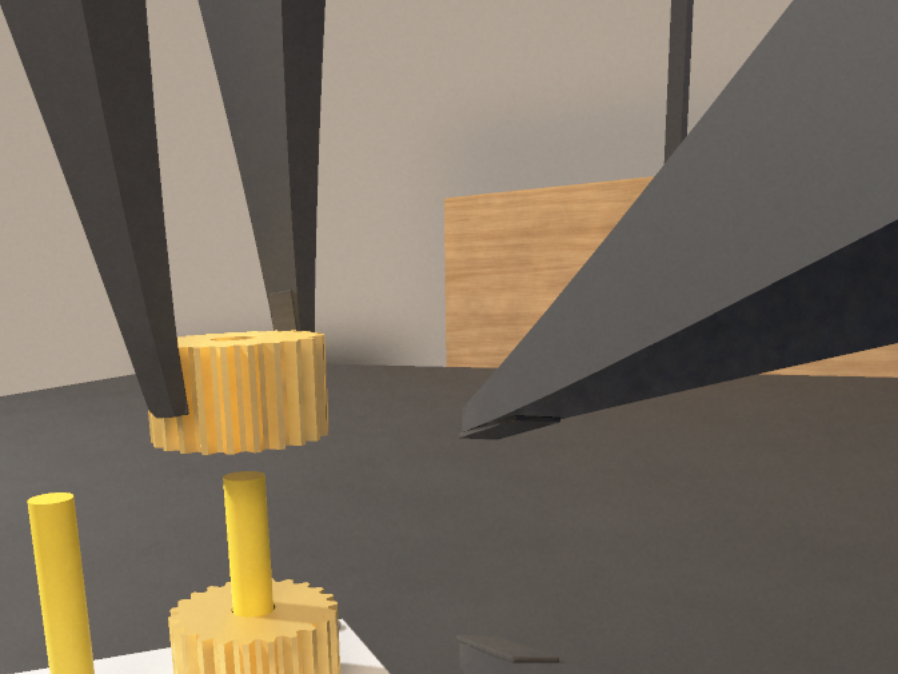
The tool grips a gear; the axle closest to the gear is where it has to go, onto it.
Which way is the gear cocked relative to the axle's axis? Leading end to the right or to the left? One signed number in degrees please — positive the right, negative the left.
-0.1
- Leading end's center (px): (240, 435)
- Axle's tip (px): (244, 475)
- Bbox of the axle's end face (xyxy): [223, 471, 264, 481]
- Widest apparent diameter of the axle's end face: 42 px
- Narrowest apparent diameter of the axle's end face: 10 px
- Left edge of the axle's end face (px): (223, 477)
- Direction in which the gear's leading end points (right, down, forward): [0.05, 0.97, 0.23]
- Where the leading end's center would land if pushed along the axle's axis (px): (243, 475)
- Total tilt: 0.4°
